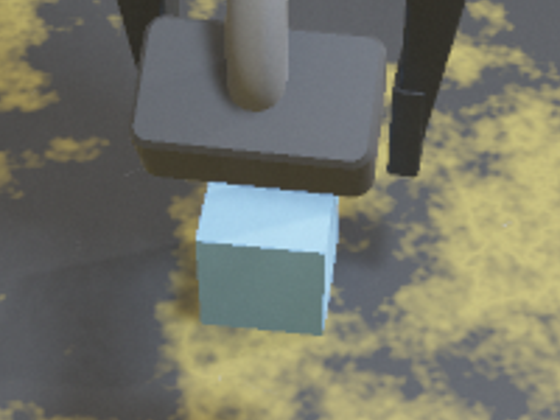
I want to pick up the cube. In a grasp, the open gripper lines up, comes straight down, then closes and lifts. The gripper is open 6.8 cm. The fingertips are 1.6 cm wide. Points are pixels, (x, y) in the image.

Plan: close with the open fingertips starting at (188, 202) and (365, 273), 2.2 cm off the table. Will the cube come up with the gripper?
Yes.
